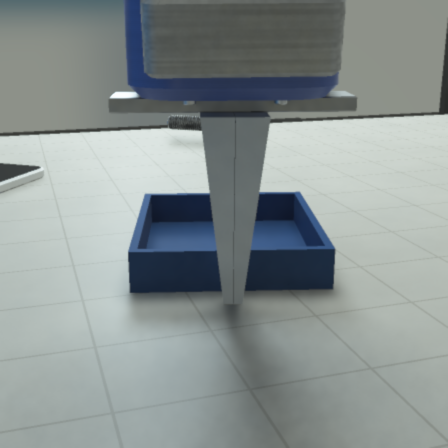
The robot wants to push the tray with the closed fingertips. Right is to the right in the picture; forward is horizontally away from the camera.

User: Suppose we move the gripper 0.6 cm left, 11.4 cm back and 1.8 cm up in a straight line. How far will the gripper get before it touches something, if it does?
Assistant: All the way
